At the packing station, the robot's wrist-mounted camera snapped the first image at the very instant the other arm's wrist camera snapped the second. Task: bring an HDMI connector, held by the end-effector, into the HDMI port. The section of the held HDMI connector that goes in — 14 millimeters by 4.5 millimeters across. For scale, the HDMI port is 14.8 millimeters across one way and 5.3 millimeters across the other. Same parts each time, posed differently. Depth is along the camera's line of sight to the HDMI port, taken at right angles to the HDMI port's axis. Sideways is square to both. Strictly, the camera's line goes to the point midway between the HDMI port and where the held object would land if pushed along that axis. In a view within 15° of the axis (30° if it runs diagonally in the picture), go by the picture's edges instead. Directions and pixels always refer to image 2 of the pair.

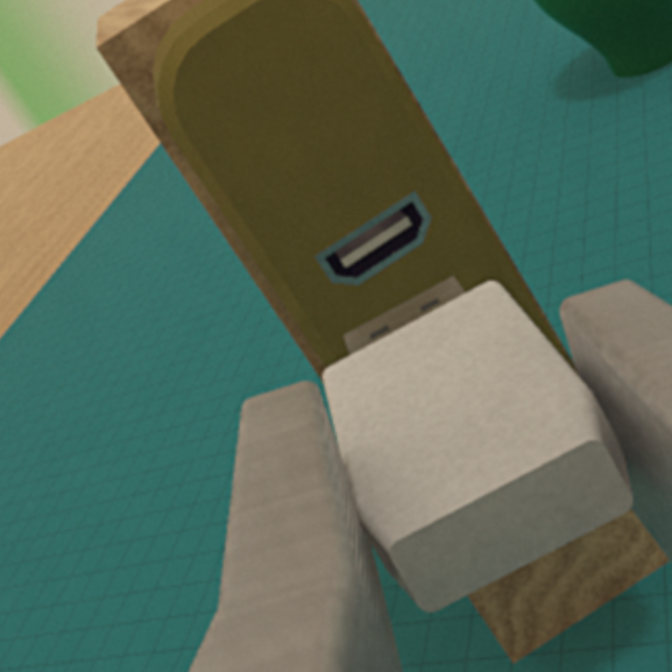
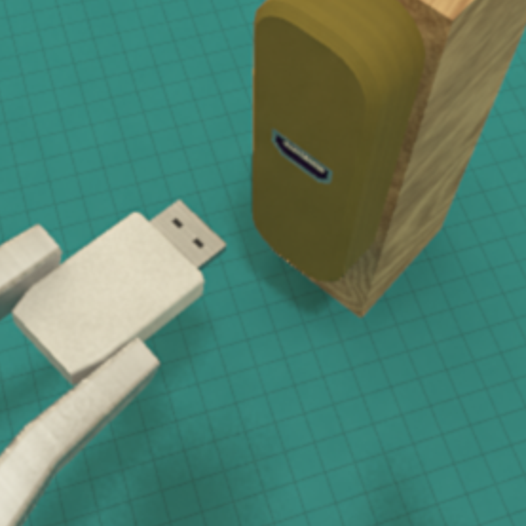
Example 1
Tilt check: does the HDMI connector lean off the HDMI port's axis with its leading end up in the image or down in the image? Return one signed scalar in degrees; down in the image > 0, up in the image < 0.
+6.2
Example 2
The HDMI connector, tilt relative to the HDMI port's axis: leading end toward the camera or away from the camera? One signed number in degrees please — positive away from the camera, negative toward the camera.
+4.0
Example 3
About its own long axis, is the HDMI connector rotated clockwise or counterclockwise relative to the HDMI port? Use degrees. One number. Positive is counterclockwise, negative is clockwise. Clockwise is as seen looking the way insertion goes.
-3.0
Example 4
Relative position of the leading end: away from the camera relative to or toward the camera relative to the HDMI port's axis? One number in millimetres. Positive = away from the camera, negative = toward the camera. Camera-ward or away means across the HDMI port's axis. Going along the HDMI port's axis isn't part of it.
-1
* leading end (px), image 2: (202, 227)
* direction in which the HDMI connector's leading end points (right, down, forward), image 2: [0.69, -0.59, 0.42]
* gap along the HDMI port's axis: 28 mm

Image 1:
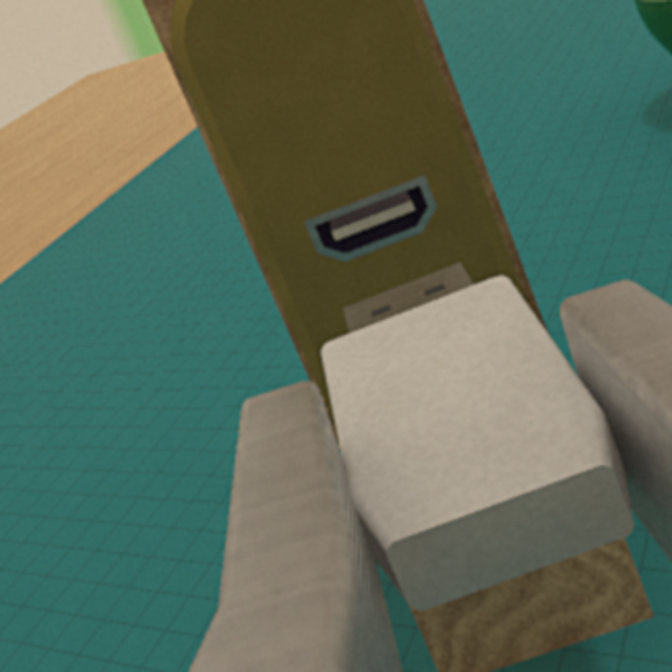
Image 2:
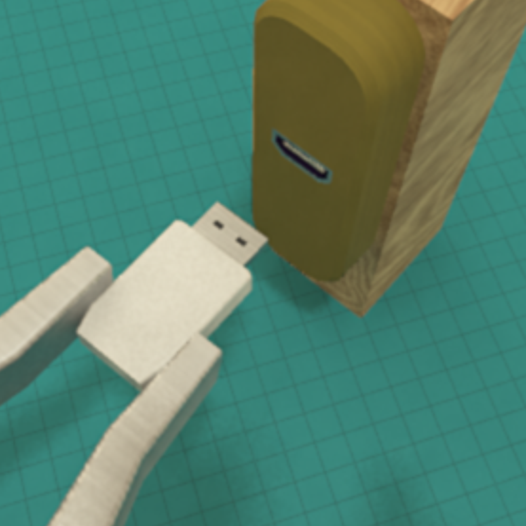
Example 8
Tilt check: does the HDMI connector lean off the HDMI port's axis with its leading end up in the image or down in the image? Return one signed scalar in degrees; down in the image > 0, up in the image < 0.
-1.2
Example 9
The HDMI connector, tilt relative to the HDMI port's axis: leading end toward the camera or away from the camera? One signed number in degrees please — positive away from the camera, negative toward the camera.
+0.8
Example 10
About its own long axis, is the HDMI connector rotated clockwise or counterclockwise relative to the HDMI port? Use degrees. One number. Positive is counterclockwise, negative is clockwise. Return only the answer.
+0.2
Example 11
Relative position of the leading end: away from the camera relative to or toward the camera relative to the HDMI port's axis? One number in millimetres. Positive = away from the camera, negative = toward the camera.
+2
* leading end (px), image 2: (243, 225)
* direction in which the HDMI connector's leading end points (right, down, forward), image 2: [0.63, -0.69, 0.36]
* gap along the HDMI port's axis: 20 mm

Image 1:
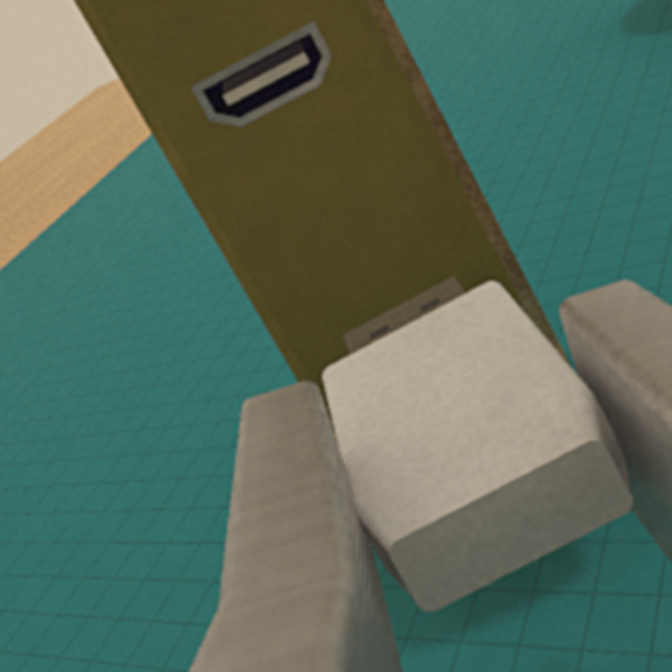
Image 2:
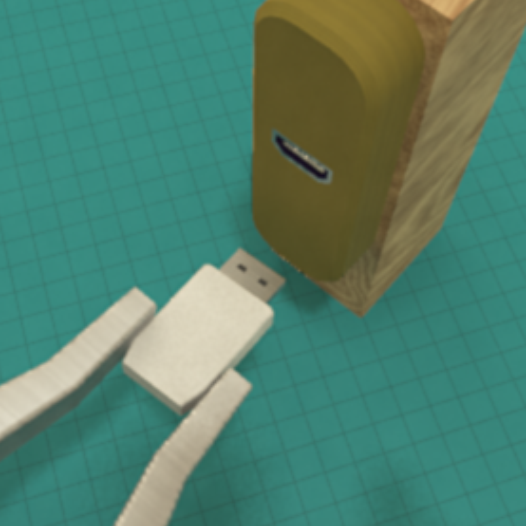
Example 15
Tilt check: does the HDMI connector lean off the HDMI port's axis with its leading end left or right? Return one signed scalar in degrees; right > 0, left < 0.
-1.5
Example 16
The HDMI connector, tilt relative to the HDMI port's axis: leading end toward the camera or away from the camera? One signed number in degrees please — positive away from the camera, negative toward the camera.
+5.4
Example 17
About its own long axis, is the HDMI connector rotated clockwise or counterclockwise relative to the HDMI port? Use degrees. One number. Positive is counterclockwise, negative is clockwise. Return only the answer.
+0.5
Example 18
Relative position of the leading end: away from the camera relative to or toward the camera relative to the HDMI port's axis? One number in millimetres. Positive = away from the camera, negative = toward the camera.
+27
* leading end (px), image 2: (262, 267)
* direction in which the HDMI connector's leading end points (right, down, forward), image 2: [0.60, -0.68, 0.43]
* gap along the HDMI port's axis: 14 mm

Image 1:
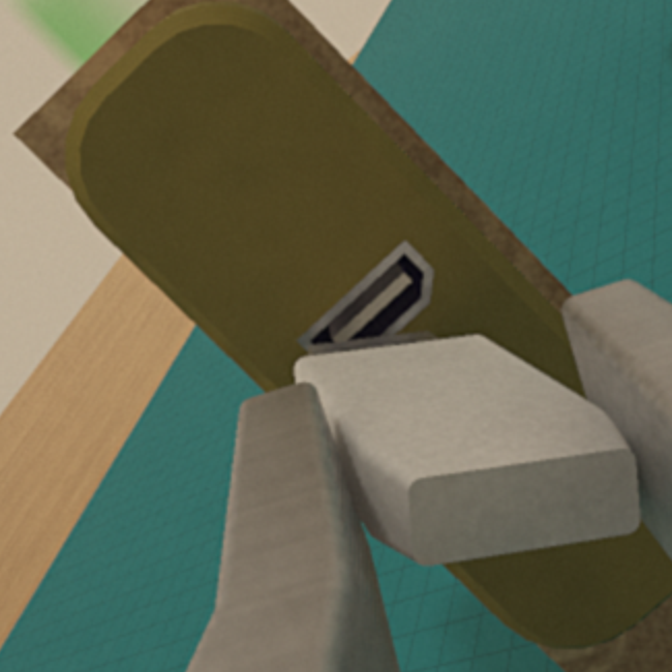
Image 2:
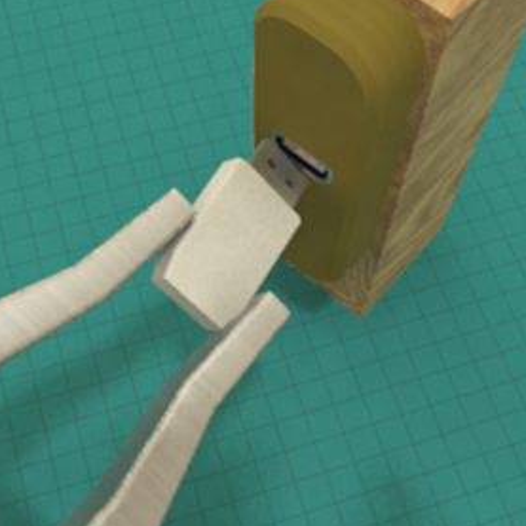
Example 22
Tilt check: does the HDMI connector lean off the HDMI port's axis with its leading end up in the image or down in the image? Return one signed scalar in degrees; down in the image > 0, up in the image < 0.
-10.1
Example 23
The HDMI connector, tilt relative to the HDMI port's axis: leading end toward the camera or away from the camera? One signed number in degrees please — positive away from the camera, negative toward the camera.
+4.3
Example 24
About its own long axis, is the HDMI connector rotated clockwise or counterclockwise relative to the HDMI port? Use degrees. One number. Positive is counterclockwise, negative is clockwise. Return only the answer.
-40.0
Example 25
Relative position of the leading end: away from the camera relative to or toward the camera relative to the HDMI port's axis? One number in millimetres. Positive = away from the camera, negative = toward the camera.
+4
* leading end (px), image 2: (283, 161)
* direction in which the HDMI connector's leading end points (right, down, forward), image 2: [0.49, -0.78, 0.39]
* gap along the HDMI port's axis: 1 mm

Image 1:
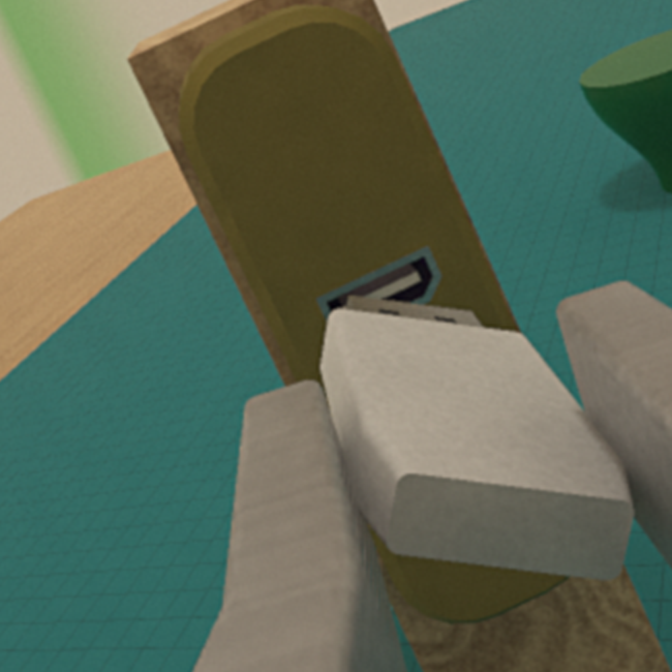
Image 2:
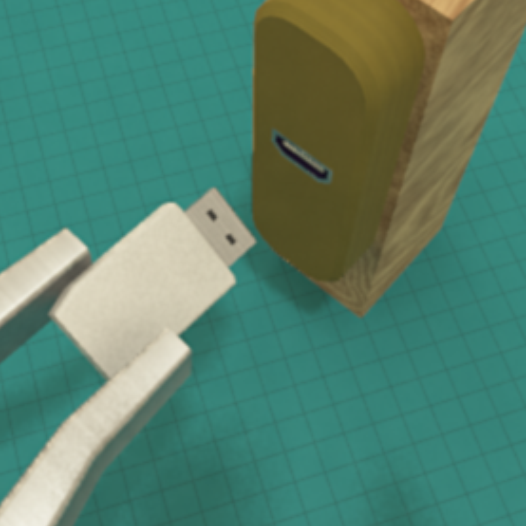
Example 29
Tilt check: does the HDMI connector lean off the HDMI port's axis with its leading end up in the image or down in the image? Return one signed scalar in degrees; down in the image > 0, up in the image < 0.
+2.7
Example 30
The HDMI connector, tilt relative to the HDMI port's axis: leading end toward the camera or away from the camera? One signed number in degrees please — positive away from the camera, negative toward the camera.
-1.1
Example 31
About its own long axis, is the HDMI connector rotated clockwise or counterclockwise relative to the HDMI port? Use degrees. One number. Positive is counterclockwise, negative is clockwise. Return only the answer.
-33.1
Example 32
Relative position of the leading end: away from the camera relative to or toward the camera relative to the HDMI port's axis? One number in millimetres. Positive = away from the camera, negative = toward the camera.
-4
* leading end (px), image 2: (232, 215)
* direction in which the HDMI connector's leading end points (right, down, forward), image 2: [0.68, -0.65, 0.33]
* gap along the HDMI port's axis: 23 mm
